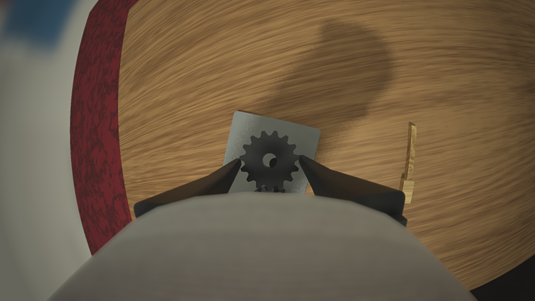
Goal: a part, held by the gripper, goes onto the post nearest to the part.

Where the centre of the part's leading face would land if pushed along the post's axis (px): (274, 159)
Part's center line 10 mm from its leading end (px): (269, 160)
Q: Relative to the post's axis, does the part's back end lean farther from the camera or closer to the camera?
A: Closer
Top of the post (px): (274, 164)
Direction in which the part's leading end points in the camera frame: [0.04, -0.01, 1.00]
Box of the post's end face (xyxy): [269, 157, 280, 170]
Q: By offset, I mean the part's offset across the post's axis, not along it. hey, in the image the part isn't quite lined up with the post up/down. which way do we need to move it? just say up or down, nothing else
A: down
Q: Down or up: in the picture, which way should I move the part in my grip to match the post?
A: down
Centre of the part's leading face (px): (269, 160)
